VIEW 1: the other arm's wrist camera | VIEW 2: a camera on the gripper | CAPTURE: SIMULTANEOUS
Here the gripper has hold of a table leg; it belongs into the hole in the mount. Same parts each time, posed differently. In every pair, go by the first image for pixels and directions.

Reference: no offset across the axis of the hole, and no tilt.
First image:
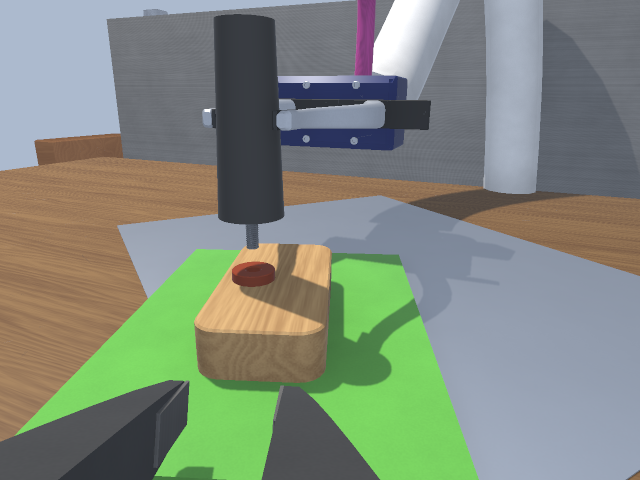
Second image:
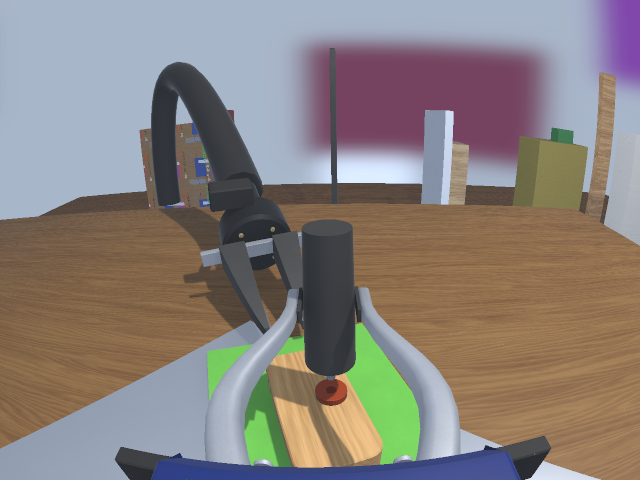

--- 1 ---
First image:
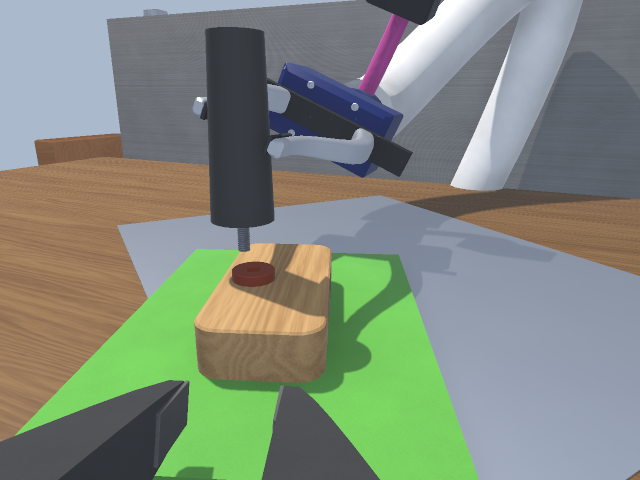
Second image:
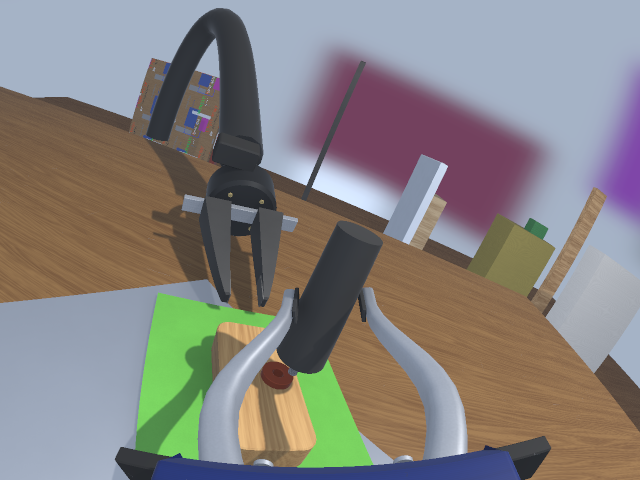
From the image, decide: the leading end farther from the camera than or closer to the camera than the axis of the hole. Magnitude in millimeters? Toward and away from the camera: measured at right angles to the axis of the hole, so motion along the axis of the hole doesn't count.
7.2 mm farther
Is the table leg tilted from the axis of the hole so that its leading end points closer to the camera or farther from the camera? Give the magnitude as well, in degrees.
0°
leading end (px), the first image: (244, 250)

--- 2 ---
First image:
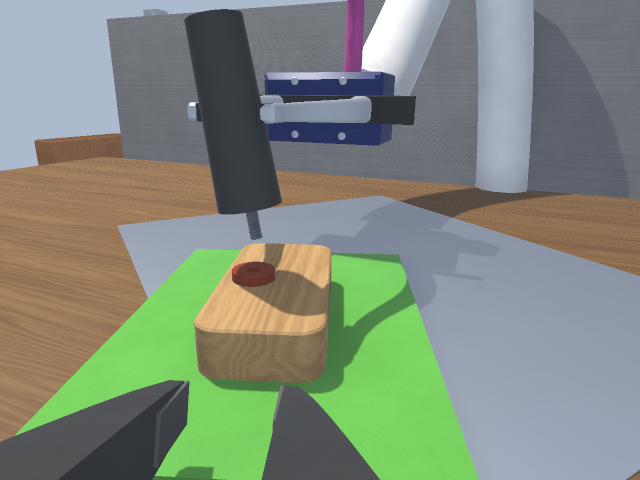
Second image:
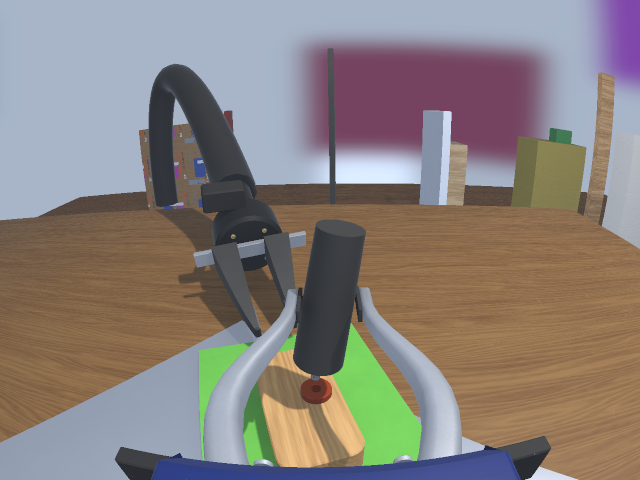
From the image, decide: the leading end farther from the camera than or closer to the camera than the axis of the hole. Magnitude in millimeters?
4.0 mm farther
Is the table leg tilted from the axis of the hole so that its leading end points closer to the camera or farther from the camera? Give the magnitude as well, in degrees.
4° closer
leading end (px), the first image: (256, 238)

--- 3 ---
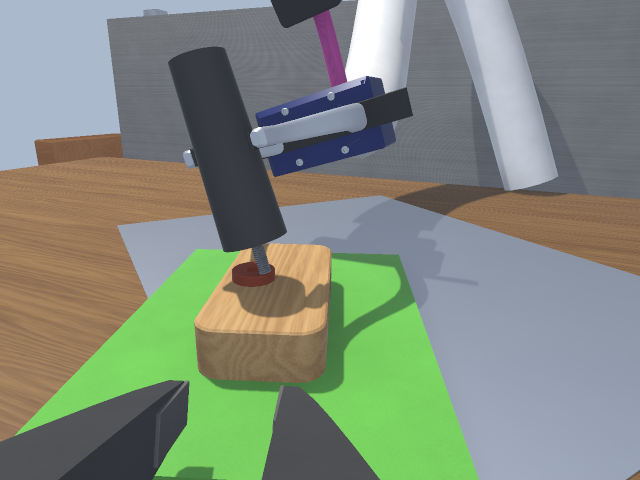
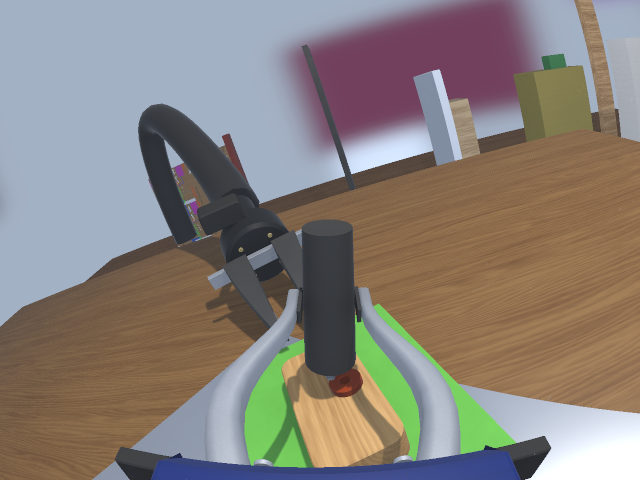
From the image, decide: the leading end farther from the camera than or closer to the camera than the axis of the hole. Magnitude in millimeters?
7.4 mm closer
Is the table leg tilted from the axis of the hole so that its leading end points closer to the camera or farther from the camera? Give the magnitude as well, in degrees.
8° closer
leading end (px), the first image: (265, 272)

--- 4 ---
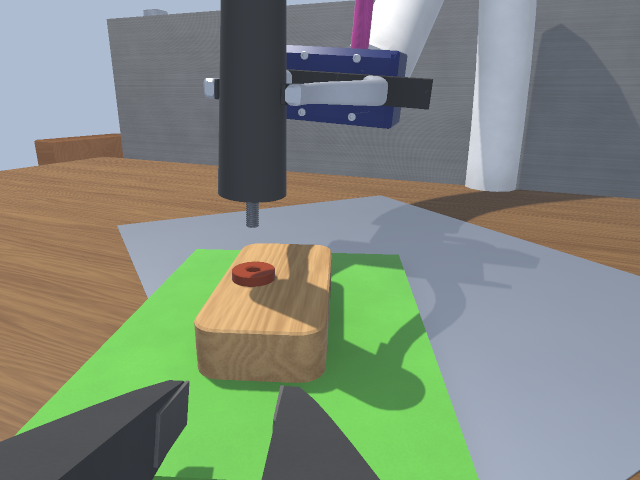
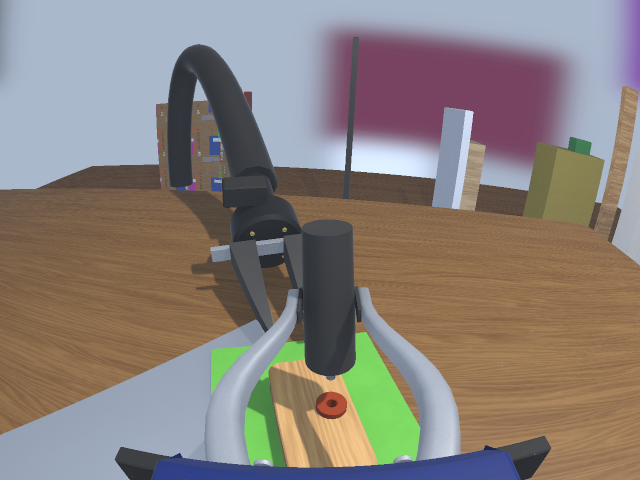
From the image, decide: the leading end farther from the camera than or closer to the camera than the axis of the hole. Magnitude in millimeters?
3.0 mm closer
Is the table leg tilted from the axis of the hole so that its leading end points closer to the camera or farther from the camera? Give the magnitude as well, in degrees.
4° farther
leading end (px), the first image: (252, 225)

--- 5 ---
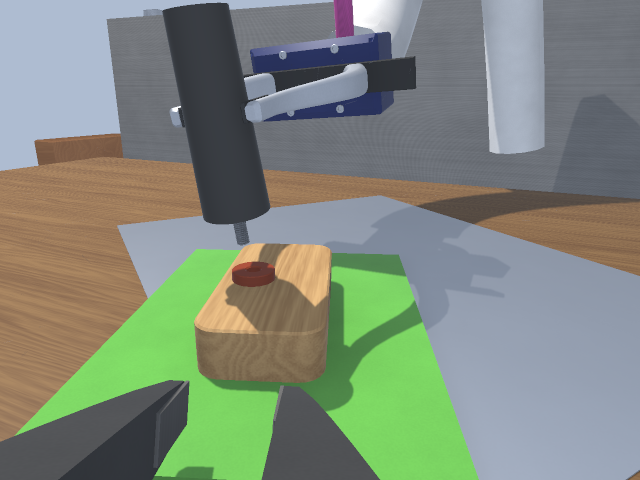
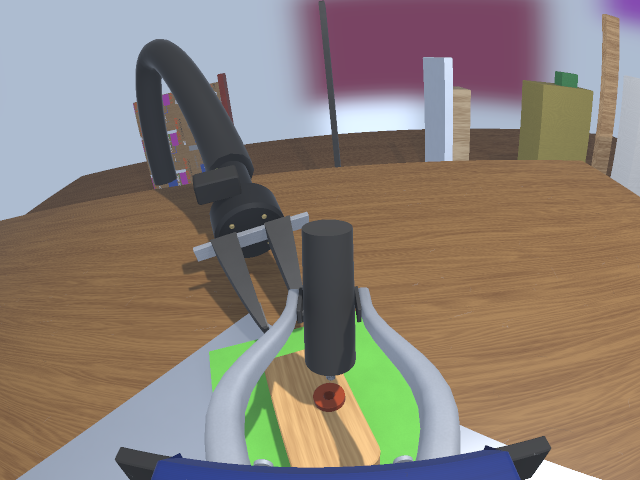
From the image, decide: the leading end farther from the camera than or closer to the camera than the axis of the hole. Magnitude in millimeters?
1.9 mm closer
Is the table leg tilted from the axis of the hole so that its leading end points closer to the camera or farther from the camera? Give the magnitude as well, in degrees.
5° farther
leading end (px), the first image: (243, 242)
